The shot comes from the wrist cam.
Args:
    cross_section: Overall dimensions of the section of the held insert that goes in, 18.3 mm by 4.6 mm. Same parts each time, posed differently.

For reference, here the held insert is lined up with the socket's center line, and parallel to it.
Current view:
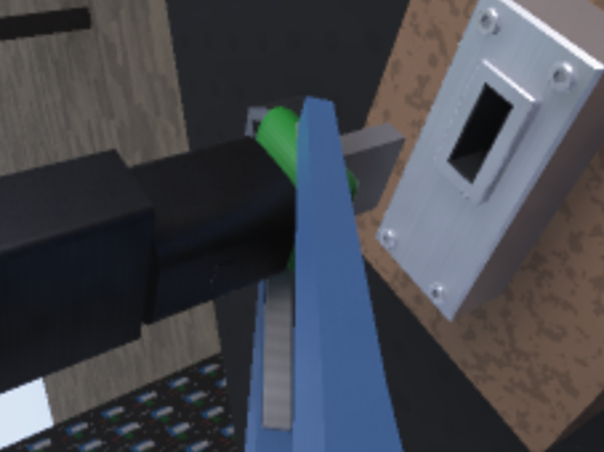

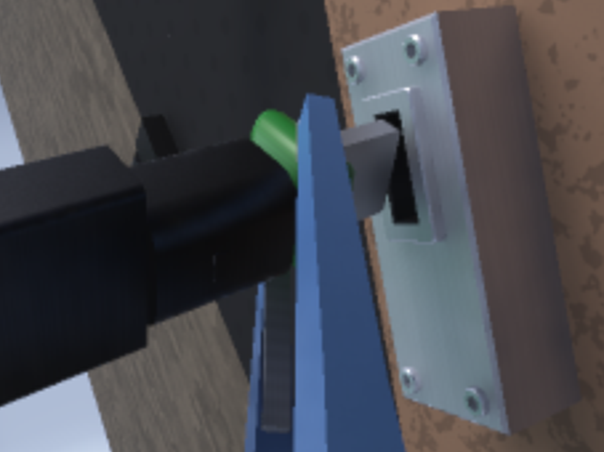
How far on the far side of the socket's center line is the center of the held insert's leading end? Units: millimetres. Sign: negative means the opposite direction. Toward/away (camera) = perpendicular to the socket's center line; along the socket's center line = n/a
-0.2
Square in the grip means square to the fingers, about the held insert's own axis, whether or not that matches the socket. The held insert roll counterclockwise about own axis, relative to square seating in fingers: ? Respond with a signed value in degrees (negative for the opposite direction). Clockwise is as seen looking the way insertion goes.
11

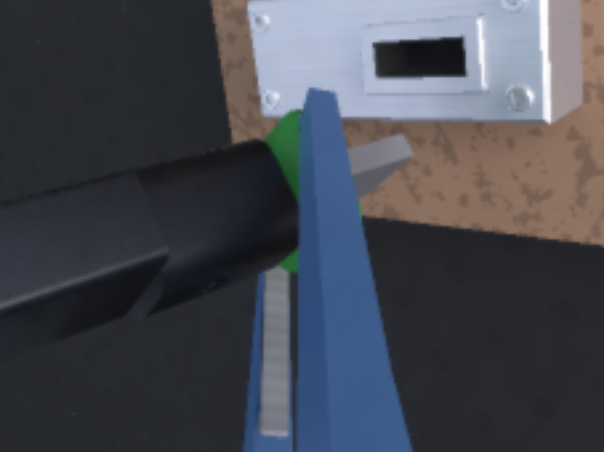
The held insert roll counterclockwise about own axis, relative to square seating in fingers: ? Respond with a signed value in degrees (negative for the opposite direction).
-22

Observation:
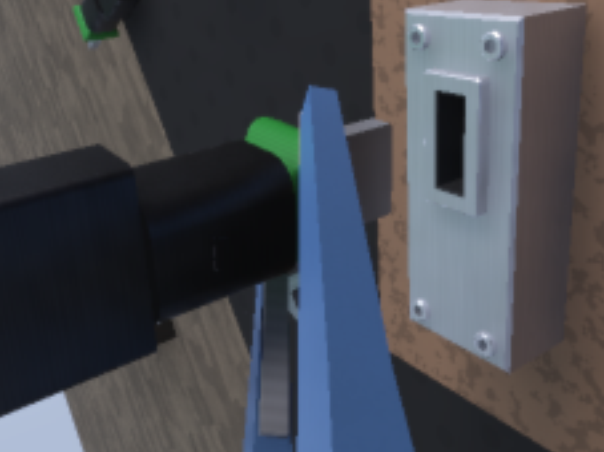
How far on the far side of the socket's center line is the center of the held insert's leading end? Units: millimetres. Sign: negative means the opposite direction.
-2.1
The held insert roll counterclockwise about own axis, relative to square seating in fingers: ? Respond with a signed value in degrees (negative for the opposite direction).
25

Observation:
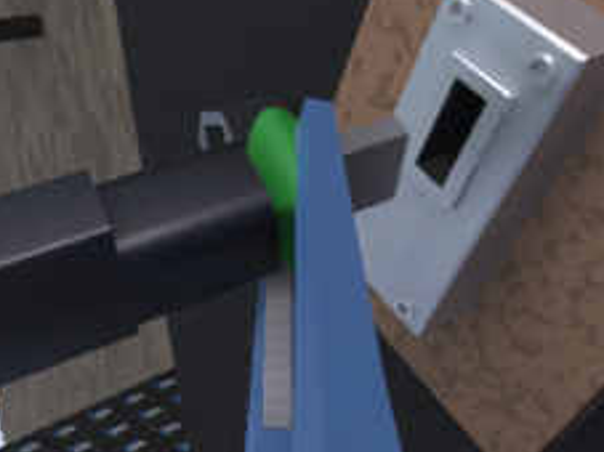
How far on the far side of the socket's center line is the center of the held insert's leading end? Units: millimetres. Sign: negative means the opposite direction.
1.4
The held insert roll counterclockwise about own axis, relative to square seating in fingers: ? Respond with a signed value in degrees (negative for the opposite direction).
-3

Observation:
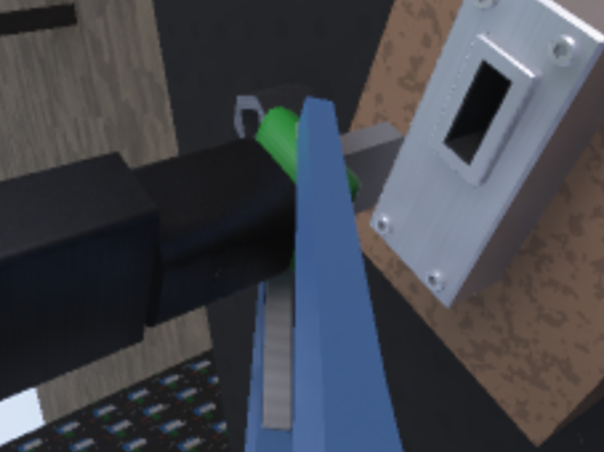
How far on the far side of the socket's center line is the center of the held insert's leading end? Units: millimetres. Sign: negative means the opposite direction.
4.7
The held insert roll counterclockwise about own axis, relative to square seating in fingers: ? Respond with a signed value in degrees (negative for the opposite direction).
0
